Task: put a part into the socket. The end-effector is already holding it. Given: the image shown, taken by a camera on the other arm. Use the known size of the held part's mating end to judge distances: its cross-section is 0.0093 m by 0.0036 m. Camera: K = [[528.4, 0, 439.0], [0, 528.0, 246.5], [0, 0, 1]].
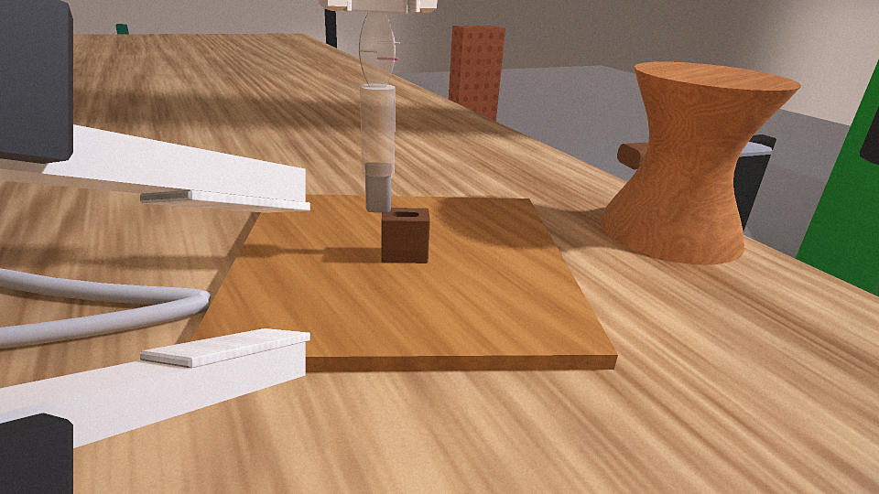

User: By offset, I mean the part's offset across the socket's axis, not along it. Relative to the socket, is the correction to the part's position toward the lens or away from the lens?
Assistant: Toward the lens

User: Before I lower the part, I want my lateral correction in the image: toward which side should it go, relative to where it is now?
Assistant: The right.

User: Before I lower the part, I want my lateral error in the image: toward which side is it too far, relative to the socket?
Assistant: The left.

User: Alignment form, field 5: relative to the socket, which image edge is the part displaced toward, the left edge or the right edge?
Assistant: Left edge
